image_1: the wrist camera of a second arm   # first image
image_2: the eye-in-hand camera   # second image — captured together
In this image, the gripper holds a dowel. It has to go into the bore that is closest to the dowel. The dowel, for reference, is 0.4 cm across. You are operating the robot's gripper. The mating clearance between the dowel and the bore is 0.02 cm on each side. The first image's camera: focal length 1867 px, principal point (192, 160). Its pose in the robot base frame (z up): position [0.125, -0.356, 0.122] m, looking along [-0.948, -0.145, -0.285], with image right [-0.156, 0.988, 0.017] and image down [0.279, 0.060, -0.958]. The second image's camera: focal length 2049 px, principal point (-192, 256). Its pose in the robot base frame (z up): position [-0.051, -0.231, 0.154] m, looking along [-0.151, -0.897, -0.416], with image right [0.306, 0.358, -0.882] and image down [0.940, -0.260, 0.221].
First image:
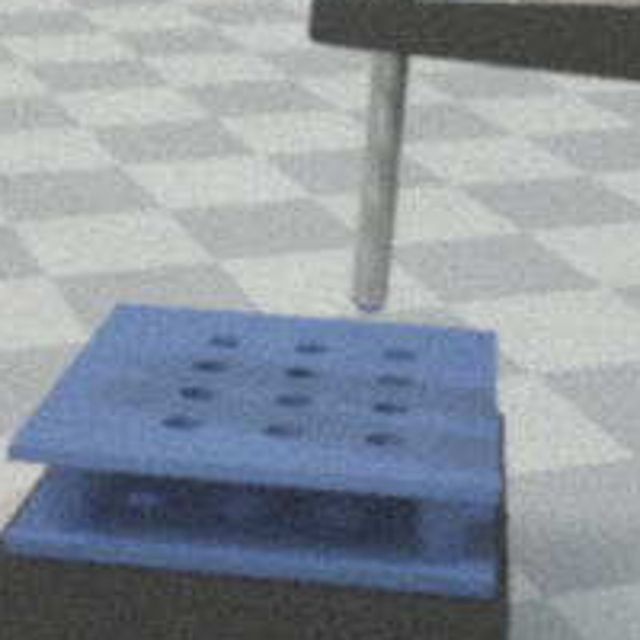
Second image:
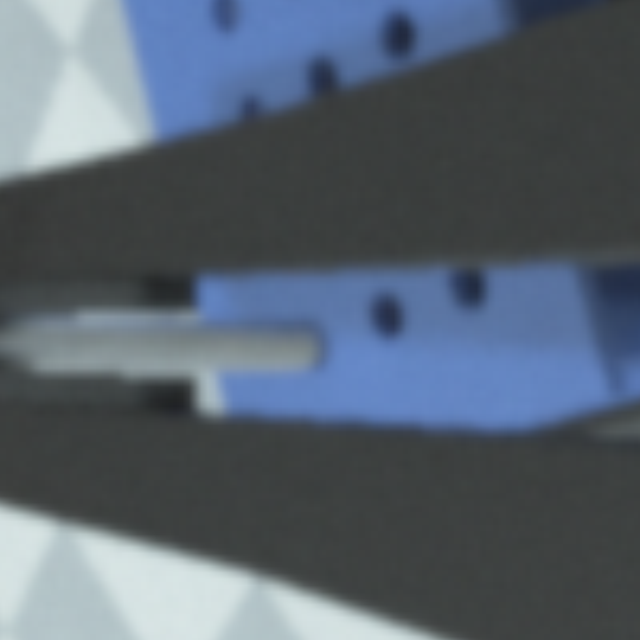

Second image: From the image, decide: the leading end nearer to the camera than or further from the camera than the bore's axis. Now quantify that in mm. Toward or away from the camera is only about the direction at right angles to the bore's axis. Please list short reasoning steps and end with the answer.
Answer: The second image: leading end at (316, 345), bore at (467, 284)
The first image: leading end at (367, 313), bore at (386, 439)
Let g be the gap along the axis, d the offset away from the second image's camera, and s the offset downward in the second image
s ≈ 3.0 mm
In the second image it looks 12.2 mm out along the axis: 0.76 g + 0.66 d - 0.01 s = 12.2
In the first image it looks -2.6 mm across the axis (right is positive): -0.99 d - 0.17 s = -2.6
Solving: g = 14.3 mm, d = 2.1 mm
Answer: Further, 2.1 mm

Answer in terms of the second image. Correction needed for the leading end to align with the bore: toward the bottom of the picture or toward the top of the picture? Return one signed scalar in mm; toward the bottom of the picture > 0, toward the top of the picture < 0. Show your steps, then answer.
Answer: Leading end at (316, 345), bore at (467, 284)
Gap along the axis ≈ 14.3 mm
Pushed straight in, it lands at (456, 323)
Its miss has a component of 36.2 px toward the bottom of the picture
Scale that way ≈ 12.16 px/mm
Offset = 36.2 / 12.16 = 3.0 mm
Answer: -3.0

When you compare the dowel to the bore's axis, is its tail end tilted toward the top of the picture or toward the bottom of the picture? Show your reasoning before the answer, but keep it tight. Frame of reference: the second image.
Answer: Leading end at (316, 345)
20 mm back along its center line: (101, 343)
If it were straight, that would be at (103, 380)
The difference has a component of 37.3 px toward the top of the picture
At about 13.15 px/mm, that's 37.3 / 13.15 = 2.8 mm
Its tail end leans asin(2.8 / 20) = 8° that way, so its leading end points toward the bottom of the picture
Answer: Up
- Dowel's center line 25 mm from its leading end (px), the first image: (390, 72)
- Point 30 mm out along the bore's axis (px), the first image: (402, 161)
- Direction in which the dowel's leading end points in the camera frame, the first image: [-0.09, 1.00, 0.05]
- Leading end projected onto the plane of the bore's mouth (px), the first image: (361, 445)
